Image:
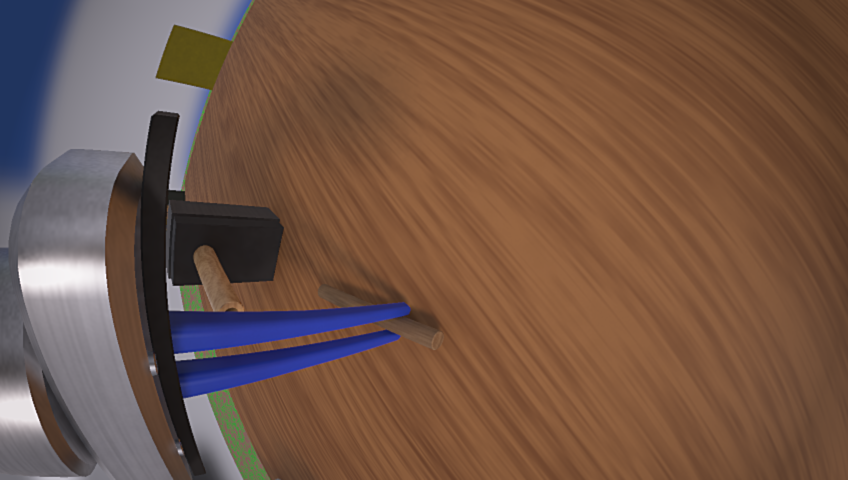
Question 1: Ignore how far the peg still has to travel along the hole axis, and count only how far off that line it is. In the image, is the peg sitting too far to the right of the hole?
Yes
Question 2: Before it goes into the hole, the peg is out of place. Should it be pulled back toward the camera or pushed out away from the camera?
Pulled back
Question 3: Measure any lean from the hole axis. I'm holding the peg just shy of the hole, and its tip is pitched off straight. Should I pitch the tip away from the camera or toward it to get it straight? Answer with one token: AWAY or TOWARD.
TOWARD
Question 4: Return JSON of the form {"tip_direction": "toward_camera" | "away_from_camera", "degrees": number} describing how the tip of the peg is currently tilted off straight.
{"tip_direction": "away_from_camera", "degrees": 13.4}
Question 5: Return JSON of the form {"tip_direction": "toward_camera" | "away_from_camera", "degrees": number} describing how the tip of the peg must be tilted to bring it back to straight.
{"tip_direction": "toward_camera", "degrees": 13.4}
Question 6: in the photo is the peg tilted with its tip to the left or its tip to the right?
left
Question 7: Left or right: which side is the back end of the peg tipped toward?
Right
